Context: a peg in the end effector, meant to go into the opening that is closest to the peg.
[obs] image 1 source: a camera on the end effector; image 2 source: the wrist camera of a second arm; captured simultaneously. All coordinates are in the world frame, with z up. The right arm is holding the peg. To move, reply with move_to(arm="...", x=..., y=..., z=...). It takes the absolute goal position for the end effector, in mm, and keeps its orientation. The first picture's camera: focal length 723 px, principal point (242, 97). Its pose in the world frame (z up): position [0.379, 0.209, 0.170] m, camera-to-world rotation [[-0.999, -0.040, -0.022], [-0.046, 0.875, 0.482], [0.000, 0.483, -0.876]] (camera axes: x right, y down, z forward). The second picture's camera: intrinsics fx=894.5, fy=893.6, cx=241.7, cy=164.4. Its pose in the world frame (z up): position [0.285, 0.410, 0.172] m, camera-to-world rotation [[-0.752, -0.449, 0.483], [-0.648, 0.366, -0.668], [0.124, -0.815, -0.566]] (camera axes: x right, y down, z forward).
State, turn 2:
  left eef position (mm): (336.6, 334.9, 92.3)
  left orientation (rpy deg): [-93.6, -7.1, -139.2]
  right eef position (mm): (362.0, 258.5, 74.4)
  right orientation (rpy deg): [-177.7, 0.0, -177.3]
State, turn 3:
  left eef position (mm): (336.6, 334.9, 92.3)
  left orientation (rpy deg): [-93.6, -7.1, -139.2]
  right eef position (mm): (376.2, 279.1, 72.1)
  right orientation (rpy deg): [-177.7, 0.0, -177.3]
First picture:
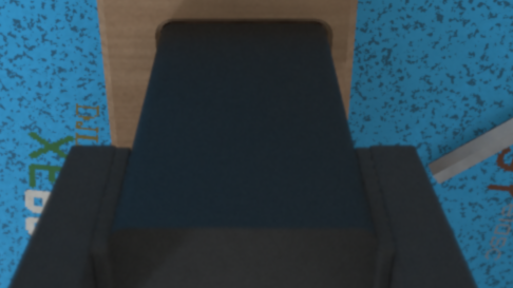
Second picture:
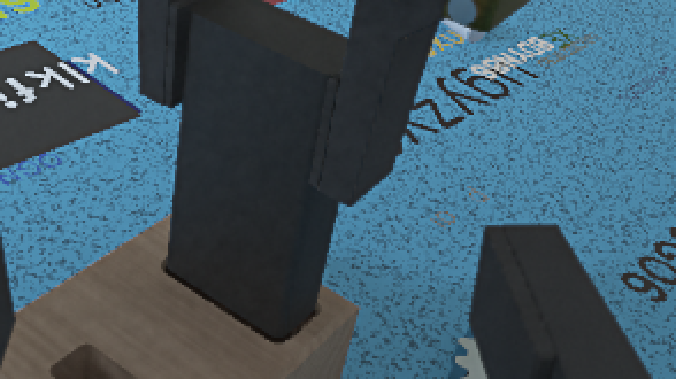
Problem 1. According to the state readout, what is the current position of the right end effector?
(376.2, 279.1, 72.1)

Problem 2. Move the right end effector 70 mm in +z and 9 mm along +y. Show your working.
Now at (376.2, 279.1, 72.1)
Move by (0.0, 9.0, 70.0)
x: 376.2 + 0.0 = 376.2
y: 279.1 + 9.0 = 288.1
z: 72.1 + 70.0 = 142.1
So: move_to(arm="right", x=376.2, y=288.1, z=142.1)
